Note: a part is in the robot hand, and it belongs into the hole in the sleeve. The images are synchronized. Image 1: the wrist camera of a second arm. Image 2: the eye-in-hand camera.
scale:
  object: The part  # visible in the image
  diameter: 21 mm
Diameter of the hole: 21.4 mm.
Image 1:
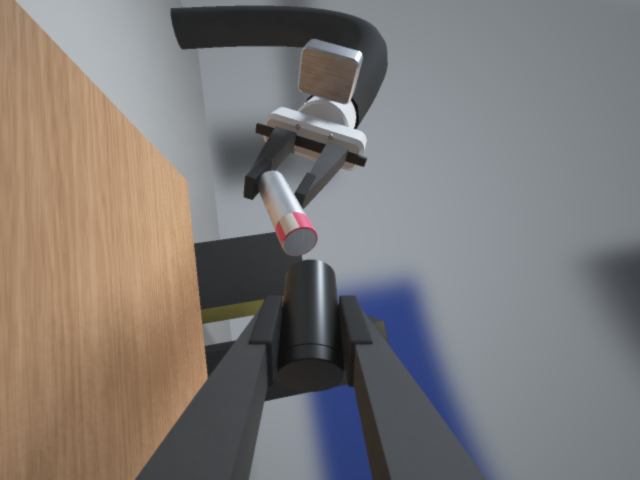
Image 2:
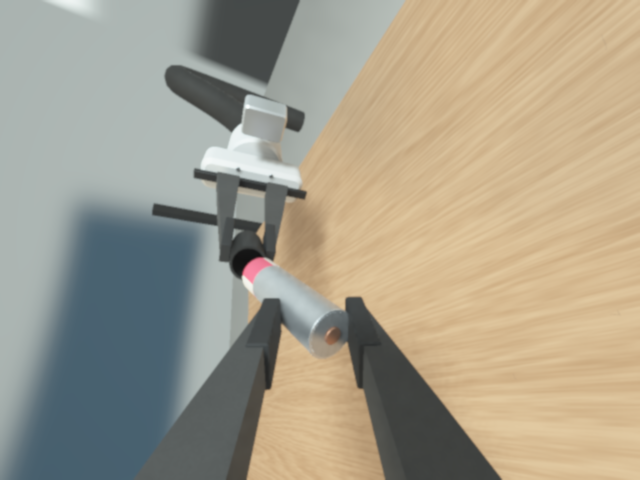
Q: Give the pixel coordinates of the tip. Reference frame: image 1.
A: x=300, y=242
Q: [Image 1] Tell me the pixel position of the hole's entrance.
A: x=310, y=278
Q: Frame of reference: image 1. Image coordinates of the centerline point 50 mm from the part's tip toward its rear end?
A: x=278, y=197
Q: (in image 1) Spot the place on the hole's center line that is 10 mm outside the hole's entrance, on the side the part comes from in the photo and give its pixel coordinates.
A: x=310, y=264
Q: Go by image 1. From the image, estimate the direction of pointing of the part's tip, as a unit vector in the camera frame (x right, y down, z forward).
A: [0.33, 0.62, -0.71]
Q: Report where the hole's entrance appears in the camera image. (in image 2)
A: x=248, y=263
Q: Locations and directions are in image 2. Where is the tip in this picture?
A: x=259, y=274
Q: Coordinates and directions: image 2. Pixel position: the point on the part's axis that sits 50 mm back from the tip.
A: x=304, y=312
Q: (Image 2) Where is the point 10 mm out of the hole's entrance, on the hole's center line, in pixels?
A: x=248, y=268
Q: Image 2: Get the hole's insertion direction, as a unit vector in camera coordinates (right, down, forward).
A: [-0.23, -0.25, 0.94]
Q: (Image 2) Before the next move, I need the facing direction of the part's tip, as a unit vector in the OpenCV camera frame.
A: [-0.54, -0.24, 0.81]
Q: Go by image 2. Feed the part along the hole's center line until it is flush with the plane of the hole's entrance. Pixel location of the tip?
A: x=257, y=261
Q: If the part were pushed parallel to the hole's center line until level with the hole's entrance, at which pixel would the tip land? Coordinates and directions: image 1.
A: x=298, y=274
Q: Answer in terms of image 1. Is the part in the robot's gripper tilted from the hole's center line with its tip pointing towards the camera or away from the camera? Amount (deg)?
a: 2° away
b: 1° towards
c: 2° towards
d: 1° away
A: a
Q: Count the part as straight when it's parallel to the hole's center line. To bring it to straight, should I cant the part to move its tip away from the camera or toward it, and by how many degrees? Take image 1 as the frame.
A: Tip toward the camera, 2°
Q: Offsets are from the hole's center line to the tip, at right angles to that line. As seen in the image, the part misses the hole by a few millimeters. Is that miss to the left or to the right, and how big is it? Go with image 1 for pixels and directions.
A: To the left, 5.8 mm
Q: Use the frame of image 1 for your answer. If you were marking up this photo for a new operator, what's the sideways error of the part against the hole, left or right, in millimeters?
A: Left, 5.8 mm
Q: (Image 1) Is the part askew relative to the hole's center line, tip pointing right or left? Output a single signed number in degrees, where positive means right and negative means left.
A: 20
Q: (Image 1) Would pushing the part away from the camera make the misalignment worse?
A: No
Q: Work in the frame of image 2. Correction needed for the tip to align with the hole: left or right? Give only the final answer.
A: Left
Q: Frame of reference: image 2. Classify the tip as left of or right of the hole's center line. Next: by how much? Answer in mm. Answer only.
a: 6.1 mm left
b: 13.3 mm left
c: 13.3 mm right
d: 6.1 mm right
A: d
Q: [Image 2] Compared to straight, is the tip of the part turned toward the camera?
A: Yes
